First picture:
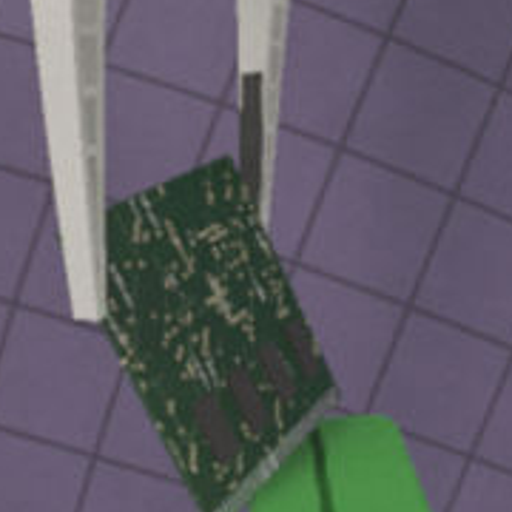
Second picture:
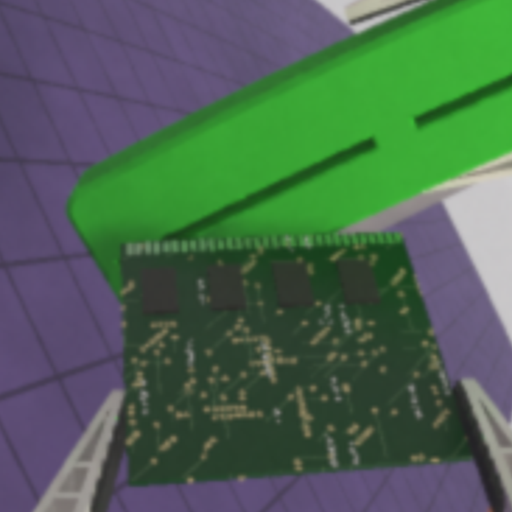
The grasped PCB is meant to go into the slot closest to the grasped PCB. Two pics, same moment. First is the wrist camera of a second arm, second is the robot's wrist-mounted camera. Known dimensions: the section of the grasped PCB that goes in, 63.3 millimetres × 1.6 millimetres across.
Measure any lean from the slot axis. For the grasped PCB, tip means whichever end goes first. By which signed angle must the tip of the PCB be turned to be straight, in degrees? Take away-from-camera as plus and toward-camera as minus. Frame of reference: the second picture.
+21°
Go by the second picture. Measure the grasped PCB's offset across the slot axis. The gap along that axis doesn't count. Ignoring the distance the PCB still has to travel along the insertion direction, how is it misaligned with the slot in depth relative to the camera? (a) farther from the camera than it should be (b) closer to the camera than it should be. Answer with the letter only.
a
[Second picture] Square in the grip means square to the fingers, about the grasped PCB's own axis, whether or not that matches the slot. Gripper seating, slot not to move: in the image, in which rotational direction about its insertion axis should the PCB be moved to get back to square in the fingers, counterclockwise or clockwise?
Counterclockwise
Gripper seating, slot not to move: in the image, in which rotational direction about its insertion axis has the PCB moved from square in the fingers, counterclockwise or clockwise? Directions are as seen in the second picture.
Clockwise
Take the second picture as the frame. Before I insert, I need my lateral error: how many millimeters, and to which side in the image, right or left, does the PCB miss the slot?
4 mm, right
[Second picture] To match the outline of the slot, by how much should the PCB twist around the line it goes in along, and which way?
Anticlockwise, 28°.
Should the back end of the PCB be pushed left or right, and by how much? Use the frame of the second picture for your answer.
Left, 6°
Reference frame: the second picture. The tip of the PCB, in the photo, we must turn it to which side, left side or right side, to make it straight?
right
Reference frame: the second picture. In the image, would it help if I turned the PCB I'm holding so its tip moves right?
Yes
